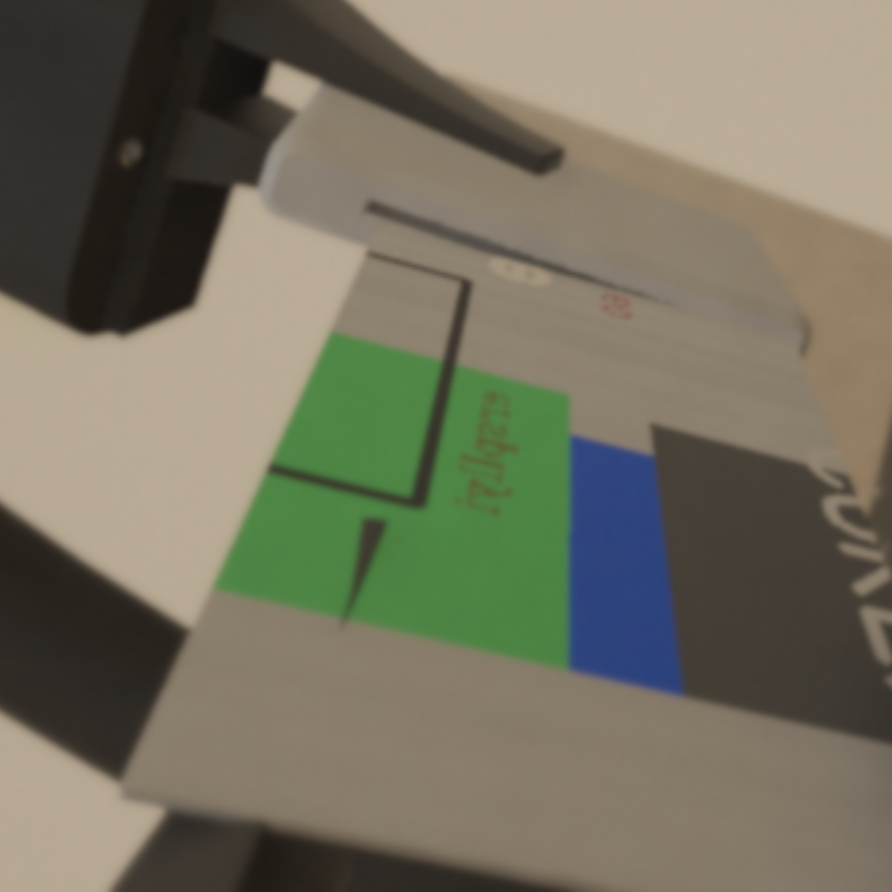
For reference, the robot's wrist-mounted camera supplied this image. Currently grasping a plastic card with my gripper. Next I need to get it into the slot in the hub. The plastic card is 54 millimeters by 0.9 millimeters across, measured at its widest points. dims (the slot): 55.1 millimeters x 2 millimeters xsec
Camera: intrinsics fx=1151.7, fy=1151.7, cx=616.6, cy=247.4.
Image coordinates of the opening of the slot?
(547, 269)

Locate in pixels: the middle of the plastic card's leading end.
(590, 285)

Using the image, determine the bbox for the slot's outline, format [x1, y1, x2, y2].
[367, 201, 716, 333]

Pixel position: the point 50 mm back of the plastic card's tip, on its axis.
(599, 517)

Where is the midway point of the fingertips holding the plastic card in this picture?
(658, 586)

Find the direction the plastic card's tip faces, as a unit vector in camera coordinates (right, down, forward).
[-0.04, -0.36, 0.93]

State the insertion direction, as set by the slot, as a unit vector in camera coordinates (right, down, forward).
[-0.09, -0.33, 0.94]

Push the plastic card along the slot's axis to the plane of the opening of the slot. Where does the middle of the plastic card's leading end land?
(578, 220)

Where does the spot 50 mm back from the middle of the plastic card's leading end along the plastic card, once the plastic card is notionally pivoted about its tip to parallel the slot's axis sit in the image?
(632, 500)

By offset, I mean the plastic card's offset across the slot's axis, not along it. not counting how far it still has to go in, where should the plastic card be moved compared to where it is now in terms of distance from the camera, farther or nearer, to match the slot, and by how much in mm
farther, 7 mm

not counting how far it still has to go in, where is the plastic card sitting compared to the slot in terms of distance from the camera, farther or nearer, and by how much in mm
nearer, 7 mm

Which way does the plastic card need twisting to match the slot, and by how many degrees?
Clockwise, 4.5°

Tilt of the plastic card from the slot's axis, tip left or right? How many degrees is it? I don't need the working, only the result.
Right, 3.4 degrees

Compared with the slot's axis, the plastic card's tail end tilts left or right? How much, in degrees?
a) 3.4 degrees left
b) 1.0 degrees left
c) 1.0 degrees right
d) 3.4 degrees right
a

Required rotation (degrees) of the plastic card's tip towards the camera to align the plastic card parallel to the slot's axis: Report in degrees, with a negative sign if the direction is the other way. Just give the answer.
-1.5

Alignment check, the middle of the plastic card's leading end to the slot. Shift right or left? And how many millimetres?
Left, 6 mm

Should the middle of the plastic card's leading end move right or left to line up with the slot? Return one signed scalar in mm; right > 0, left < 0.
-6

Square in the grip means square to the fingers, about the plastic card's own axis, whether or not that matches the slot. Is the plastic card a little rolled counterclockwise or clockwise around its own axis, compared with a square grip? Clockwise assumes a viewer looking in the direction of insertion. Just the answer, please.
Clockwise

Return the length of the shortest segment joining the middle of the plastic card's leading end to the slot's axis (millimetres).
9 mm
